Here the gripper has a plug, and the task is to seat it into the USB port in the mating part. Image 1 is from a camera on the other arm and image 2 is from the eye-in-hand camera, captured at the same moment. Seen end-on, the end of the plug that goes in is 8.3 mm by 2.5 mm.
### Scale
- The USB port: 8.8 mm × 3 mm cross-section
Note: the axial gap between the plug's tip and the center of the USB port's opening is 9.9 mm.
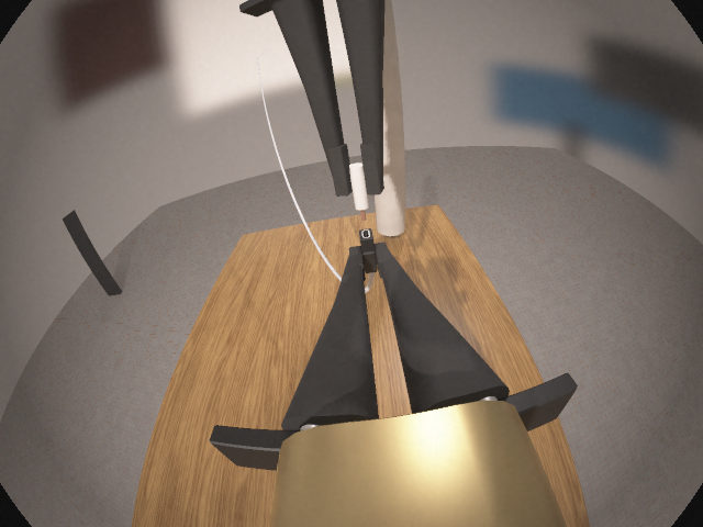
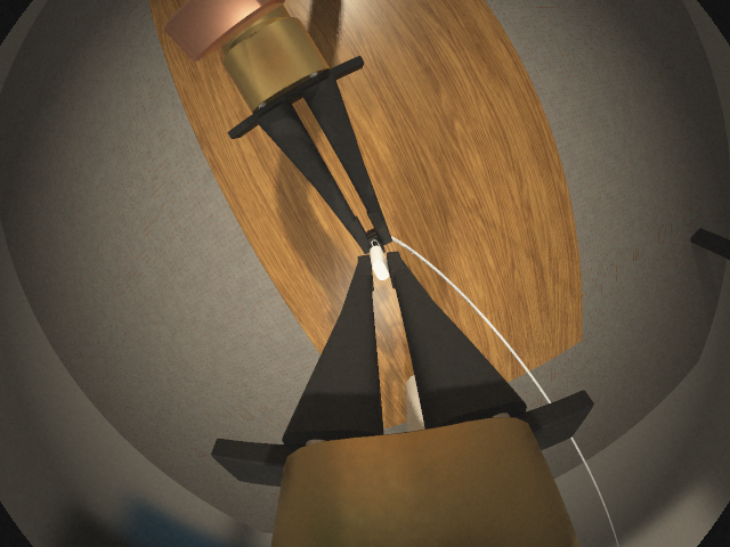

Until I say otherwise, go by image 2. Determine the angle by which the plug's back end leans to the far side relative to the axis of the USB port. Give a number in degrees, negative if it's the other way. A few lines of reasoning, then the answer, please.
Tip at [377, 251]
20 mm back along its center line: [379, 263]
If it were straight, that would be at [379, 263]
The difference has a component of 0.2 px to the far side
At about 1.6 px/mm, that's 0.2 / 1.6 = 0.1 mm
Its back end leans asin(0.1 / 20) = 0° that way
=> 0
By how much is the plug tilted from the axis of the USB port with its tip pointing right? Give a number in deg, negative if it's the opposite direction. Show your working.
Tip at [377, 251]
20 mm back along its center line: [379, 263]
If it were straight, that would be at [379, 263]
The difference has a component of 0.1 px left
At about 1.74 px/mm, that's 0.1 / 1.74 = 0.1 mm
Its back end leans asin(0.1 / 20) = 0° that way
=> 0
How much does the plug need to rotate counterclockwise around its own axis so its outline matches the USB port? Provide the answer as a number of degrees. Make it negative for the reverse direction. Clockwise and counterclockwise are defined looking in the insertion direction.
0
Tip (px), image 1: [363, 218]
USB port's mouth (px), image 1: [365, 233]
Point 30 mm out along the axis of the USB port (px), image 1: [358, 183]
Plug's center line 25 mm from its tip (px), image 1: [357, 174]
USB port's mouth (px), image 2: [376, 246]
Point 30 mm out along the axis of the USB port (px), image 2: [379, 263]
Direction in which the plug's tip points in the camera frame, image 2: [-0.02, -0.42, 0.91]
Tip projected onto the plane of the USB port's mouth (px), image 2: [376, 246]
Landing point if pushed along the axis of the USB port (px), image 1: [365, 233]
